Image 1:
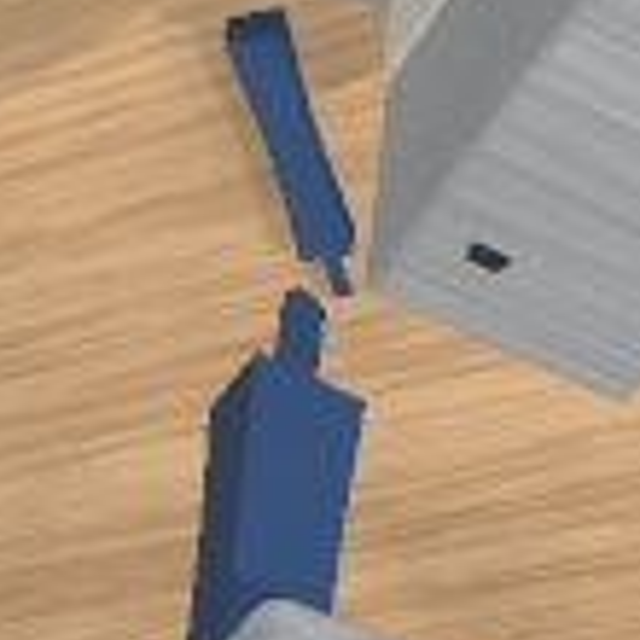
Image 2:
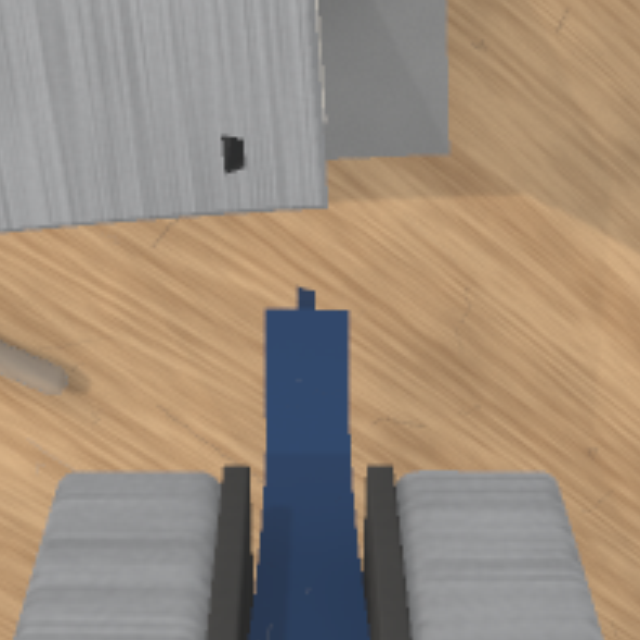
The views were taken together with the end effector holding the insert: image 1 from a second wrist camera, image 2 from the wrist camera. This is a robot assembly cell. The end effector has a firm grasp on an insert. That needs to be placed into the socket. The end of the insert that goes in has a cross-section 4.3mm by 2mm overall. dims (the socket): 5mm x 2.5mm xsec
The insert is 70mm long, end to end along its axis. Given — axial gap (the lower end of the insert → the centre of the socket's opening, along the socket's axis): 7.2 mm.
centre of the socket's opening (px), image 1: (487, 258)
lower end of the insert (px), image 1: (302, 294)
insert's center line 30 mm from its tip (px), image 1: (270, 537)
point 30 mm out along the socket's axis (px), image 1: (479, 487)
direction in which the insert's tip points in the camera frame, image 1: [0.00, -0.76, 0.65]
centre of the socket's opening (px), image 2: (233, 154)
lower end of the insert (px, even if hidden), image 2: (305, 296)
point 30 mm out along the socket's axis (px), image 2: (218, 257)
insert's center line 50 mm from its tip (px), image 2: (307, 569)
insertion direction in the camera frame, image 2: [0.04, -0.59, 0.81]
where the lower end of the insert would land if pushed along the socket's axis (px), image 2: (305, 270)
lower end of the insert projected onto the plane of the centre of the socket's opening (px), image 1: (309, 244)

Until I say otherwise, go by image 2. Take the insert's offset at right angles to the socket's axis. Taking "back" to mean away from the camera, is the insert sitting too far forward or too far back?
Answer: too far back

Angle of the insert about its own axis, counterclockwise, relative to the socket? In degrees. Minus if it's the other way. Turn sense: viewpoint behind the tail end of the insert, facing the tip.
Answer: -4

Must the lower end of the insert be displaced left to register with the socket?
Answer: yes

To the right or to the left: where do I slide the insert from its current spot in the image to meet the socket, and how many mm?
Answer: To the left, 9.3 mm
